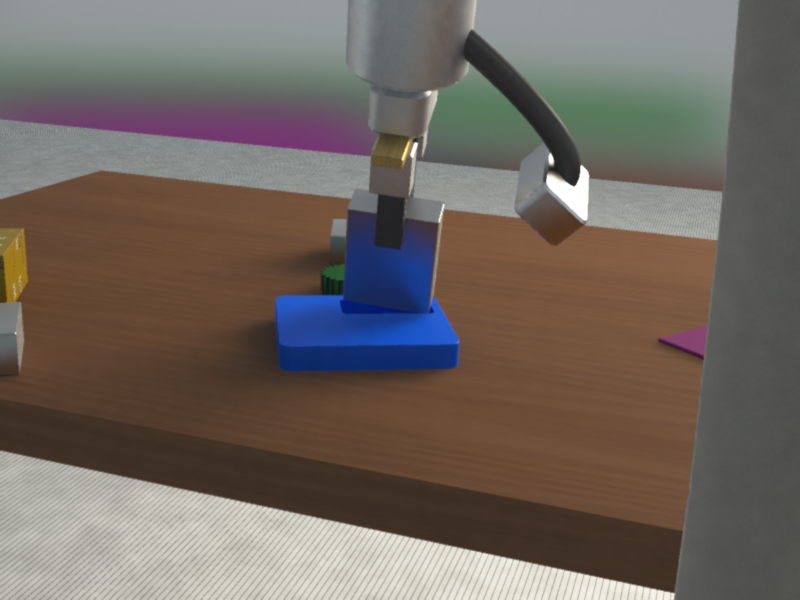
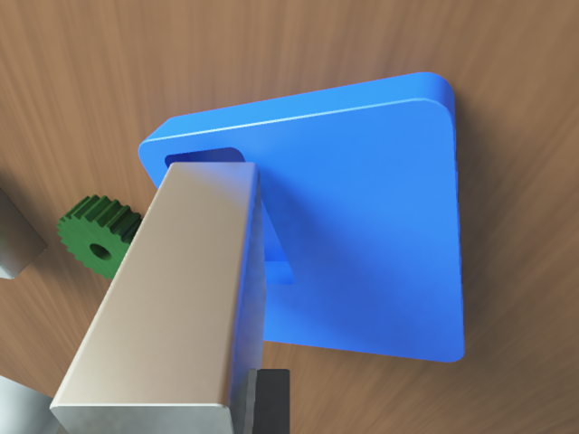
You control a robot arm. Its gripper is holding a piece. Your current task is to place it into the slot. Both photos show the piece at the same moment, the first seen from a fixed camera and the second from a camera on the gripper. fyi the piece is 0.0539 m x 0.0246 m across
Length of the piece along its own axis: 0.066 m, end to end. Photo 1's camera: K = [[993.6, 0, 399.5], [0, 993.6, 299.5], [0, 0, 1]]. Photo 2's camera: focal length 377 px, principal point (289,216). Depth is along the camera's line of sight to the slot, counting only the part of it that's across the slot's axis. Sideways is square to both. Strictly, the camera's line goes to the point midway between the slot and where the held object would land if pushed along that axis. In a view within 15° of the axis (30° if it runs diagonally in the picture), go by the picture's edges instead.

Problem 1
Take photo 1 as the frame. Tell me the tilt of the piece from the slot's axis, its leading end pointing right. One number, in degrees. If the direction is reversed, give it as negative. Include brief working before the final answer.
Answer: Leading end at (388,295)
30 mm back along its center line: (392,256)
If it were straight, that would be at (390,249)
The difference has a component of 1.6 px right
At about 1.64 px/mm, that's 1.6 / 1.64 = 1.0 mm
Its back end leans asin(1.0 / 30) = 2° that way, so its leading end points left
Final answer: -2

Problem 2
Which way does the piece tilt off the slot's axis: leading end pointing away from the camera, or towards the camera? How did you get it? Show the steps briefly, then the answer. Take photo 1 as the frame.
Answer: If it were straight, the piece would be seen about 72° from end-on
It's seen about 54° from end-on
Its back end leans 72 - 54 = 18° towards the camera, so its leading end points away from the camera
Final answer: Away

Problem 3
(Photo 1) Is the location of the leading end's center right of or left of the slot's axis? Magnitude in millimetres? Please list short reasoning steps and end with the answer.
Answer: Leading end at (388,295), slot at (386,306)
Gap along the axis ≈ 6.9 mm
Pushed straight in, it lands at (388,306)
Its miss has a component of 2.1 px right
Scale that way ≈ 1.6 px/mm
Offset = 2.1 / 1.6 = 1.3 mm
Final answer: 1.3 mm right

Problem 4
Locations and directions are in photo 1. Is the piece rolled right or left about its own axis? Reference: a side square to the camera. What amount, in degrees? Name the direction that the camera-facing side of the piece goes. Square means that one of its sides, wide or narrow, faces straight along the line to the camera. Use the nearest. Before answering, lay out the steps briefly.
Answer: Across its leading end, its midline runs from (346,289) to (431,302)
Square to the camera, that would run from (345,292) to (431,299)
So it's rolled about 8° left
Final answer: 8 deg left

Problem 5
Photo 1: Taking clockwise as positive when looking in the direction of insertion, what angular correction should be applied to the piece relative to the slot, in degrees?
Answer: -17°
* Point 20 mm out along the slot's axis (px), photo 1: (387,275)
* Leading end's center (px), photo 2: (224,237)
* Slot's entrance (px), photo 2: (235,225)
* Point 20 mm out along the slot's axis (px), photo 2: (207,270)
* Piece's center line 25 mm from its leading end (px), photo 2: (211,299)
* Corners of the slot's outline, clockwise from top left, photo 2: (160,155), (239,145), (297,285), (232,281)
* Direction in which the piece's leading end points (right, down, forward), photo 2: [0.00, -0.61, 0.79]
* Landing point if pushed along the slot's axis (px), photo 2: (233,222)

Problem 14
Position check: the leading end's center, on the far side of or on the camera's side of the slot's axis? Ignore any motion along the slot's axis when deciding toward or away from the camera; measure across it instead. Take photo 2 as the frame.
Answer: Camera's side

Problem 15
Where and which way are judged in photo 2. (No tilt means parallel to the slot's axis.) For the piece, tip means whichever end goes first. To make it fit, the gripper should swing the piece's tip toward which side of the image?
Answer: Right
